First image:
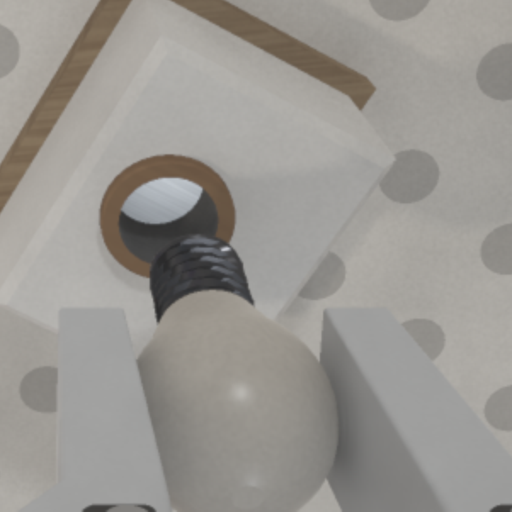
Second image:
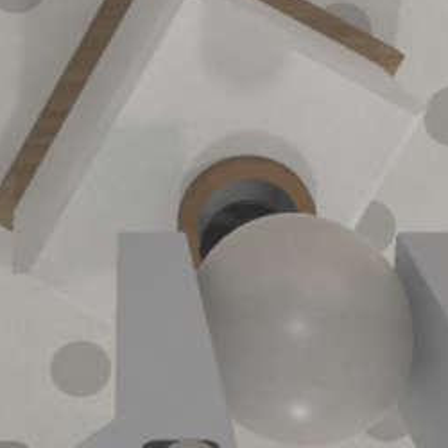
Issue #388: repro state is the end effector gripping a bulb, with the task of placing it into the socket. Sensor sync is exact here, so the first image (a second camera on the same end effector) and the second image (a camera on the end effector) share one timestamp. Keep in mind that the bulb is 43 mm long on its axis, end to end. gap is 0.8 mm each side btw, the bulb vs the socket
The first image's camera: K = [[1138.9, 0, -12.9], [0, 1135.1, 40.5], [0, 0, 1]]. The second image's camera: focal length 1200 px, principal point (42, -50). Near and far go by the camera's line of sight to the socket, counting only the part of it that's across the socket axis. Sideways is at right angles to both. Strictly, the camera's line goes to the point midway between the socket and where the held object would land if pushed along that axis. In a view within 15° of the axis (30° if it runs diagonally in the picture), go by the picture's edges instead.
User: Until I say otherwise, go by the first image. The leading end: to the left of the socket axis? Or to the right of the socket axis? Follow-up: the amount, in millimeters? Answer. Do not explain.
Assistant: right, 1.8 mm
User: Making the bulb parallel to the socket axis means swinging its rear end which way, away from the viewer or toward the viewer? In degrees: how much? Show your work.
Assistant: Leading end at (195, 270)
30 mm back along its center line: (229, 416)
If it were straight, that would be at (234, 398)
The difference has a component of 17.2 px away from the viewer
At about 6.81 px/mm, that's 17.2 / 6.81 = 2.5 mm
Its rear end leans asin(2.5 / 30) = 5° that way, so its leading end points toward the viewer
Final answer: toward, 5 degrees
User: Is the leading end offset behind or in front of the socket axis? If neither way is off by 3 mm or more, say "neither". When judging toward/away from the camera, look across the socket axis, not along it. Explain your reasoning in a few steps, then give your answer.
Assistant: The first image: leading end at (195, 270), socket at (168, 222)
The second image: leading end at (246, 246), socket at (249, 227)
Let g be the gap along the axis, d the offset away from the first image's camera, and s the offset to the right in the first image
s ≈ 1.8 mm
In the first image it looks 7.7 mm out along the axis: 0.49 g + 0.87 d - 0.01 s = 7.7
In the second image it looks 2.3 mm out along the axis: 0.41 g - 0.9 d - 0.13 s = 2.3
Solving: g = 11.5 mm, d = 2.4 mm
Final answer: neither
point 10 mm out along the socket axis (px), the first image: (177, 255)
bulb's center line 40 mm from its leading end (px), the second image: (320, 362)
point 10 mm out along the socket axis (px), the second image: (262, 254)
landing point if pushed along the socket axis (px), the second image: (233, 216)
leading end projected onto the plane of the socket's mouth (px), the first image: (183, 232)
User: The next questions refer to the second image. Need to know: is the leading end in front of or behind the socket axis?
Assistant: in front
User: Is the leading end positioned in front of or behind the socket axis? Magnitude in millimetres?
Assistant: in front, 2.6 mm
